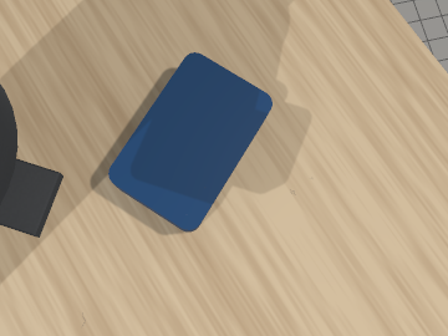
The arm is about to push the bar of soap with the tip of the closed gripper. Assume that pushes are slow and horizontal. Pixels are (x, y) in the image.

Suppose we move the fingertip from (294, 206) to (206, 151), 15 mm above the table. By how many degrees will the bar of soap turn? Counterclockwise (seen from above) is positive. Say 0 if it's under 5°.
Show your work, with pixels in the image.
In the image, it goes mostly left.
The center of mass is at (191, 142).
The push's line passes through the center of mass.
Pushing left, through the center of mass, slides it with almost no turn.
Answer: 0
